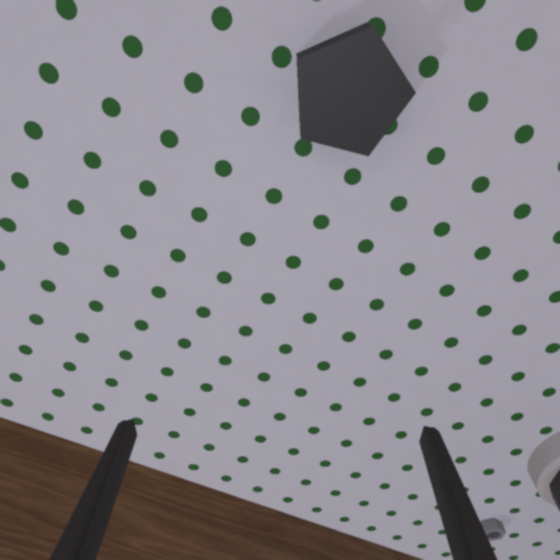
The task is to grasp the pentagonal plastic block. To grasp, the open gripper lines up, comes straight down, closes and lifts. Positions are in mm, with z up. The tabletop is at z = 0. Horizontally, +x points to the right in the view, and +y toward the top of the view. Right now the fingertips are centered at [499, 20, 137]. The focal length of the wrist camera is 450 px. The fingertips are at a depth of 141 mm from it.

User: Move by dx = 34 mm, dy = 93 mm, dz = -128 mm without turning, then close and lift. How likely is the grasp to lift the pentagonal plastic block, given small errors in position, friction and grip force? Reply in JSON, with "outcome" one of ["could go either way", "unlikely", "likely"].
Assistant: {"outcome": "could go either way"}
